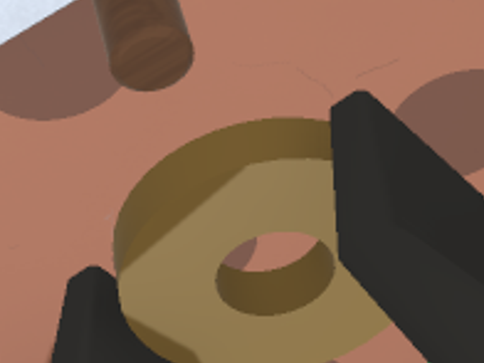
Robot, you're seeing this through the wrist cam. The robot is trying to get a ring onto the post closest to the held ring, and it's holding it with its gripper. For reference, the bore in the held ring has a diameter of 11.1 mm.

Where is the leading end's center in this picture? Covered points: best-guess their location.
(265, 230)
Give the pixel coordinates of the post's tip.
(153, 64)
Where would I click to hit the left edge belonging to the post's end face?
(119, 74)
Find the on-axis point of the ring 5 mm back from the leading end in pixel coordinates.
(274, 269)
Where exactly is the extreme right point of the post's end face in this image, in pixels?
(187, 54)
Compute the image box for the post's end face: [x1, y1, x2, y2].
[118, 37, 187, 91]
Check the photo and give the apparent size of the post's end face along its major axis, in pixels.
70
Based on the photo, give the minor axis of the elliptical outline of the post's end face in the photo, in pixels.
52
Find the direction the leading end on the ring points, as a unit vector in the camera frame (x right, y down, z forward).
[-0.17, -0.66, 0.74]
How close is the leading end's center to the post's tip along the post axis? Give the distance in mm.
22.9 mm
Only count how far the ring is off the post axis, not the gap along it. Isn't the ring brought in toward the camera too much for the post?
No
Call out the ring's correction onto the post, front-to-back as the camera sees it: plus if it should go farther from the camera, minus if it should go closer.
-3.7 mm
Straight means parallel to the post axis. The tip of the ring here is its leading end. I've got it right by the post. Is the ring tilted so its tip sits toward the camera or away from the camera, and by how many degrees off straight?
Tip away from the camera, 2°
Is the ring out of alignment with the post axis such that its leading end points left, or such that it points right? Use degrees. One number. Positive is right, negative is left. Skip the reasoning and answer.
3
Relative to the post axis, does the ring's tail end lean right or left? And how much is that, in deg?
3 degrees left
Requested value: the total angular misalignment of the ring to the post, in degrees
4
